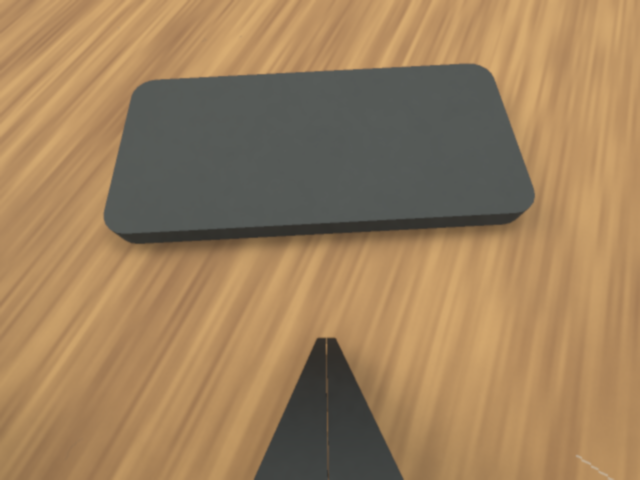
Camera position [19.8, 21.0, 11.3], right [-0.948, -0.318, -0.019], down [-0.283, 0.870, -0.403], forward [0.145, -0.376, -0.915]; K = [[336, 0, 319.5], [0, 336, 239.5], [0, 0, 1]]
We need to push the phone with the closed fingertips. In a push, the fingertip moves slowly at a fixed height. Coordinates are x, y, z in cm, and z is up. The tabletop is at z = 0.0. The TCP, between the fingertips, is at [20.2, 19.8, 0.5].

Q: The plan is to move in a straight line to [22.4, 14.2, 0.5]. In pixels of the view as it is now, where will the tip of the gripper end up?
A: [316, 179]

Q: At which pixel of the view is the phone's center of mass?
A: [316, 146]

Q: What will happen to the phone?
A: It slides along with almost no turn.

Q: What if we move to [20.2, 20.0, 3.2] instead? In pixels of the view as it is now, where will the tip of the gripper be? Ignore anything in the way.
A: [323, 338]

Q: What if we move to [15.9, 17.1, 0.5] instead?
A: [480, 302]
